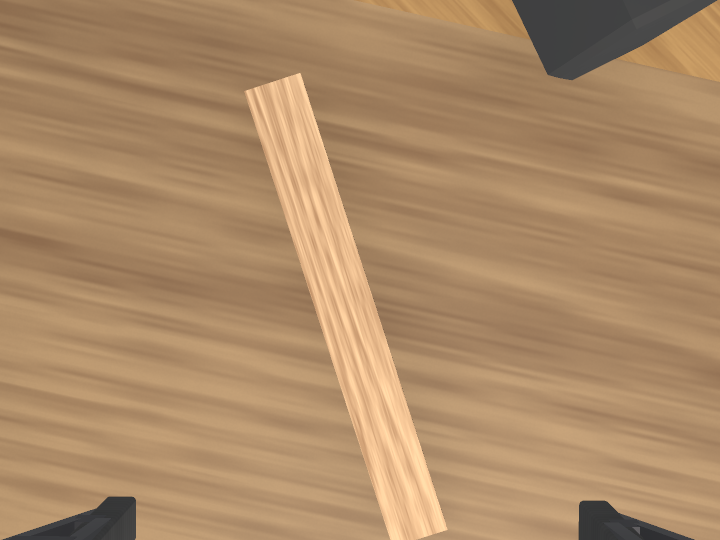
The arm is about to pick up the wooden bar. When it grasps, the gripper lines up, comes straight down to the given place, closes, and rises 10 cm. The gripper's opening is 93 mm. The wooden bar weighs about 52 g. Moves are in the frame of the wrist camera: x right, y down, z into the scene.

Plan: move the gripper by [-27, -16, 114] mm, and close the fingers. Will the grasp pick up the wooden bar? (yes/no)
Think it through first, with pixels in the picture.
Open fingertips: [176, 358] and [405, 360]
Their height above the table: 12 mm
Way in: clear.
The fingers overlap it by 9 mm from their tips.
Width at the pads: 23 mm
Once gripped, the pads press on it about 5° from head-on.
Weight: about 52 g
Center of mass: [347, 310], 21 mm horizontally from the middle of where it's gripped
The pads can hold that.
Answer: yes
